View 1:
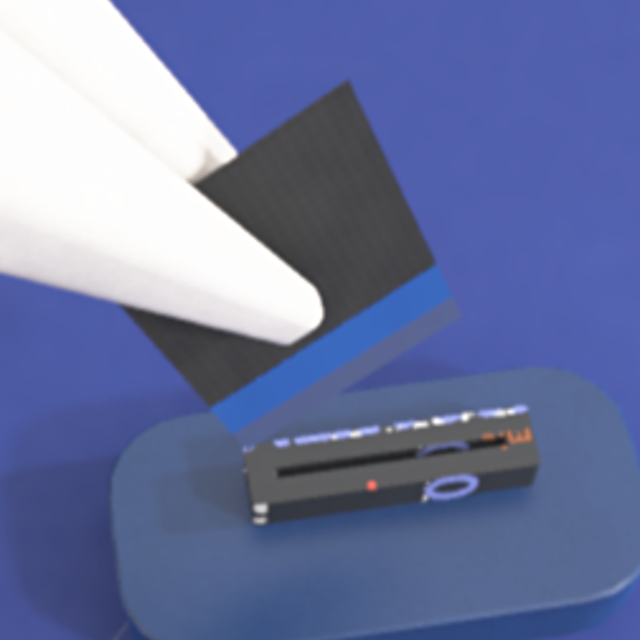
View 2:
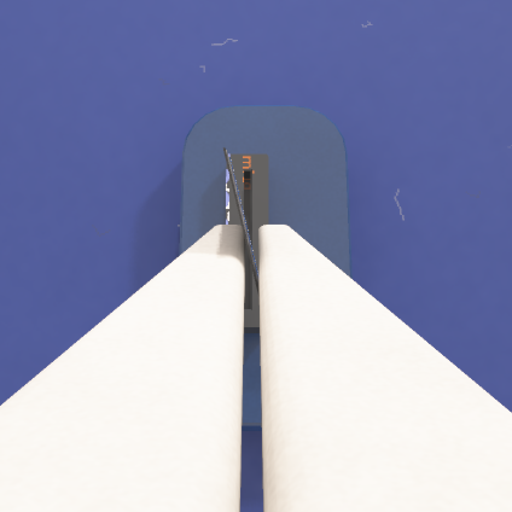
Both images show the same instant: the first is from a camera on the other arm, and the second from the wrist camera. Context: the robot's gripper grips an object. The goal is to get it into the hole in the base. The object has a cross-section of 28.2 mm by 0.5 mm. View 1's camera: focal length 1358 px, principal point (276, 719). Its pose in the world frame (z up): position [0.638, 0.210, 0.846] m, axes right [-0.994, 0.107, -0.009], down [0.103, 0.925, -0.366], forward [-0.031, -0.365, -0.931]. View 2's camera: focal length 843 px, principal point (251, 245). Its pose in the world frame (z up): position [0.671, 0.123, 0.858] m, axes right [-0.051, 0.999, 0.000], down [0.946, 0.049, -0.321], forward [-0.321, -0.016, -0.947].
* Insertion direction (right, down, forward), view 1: [0.01, 0.37, 0.93]
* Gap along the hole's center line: 16.8 mm
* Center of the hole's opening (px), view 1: (391, 455)
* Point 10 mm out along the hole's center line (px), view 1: (397, 408)
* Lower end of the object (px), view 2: (248, 237)
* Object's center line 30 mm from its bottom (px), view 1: (245, 223)
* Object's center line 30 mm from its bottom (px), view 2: (248, 247)
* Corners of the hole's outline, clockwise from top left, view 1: (275, 466), (504, 434), (507, 443), (277, 476)
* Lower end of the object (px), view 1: (351, 383)

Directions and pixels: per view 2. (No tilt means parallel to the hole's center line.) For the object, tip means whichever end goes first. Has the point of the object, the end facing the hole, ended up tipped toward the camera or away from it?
Away from it
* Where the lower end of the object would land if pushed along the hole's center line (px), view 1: (345, 463)
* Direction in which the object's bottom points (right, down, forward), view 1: [0.38, 0.28, 0.88]

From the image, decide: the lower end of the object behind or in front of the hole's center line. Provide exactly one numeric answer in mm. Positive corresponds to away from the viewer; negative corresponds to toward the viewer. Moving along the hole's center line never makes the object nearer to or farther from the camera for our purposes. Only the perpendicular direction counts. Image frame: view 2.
-5.8

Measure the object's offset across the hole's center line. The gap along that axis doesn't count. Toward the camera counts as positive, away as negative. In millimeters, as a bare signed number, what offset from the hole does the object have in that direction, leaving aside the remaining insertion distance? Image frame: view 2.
5.8
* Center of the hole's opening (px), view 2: (247, 237)
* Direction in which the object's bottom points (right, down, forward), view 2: [-0.01, -0.06, 1.00]

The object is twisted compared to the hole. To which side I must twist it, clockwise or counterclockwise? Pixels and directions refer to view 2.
Clockwise

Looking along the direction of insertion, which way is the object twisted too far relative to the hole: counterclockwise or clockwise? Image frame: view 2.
counterclockwise
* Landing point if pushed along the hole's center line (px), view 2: (248, 265)

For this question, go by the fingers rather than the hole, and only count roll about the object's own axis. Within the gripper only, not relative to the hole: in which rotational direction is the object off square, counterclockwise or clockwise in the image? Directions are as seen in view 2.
Counterclockwise

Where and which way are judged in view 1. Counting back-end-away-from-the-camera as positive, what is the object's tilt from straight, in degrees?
-7 degrees

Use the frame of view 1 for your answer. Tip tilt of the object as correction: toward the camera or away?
As correction, the tip should be tilted 7° toward the camera.

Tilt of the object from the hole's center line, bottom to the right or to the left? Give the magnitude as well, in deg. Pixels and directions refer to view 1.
Right, 21°

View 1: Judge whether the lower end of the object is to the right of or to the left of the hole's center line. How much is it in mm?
Left, 5.6 mm
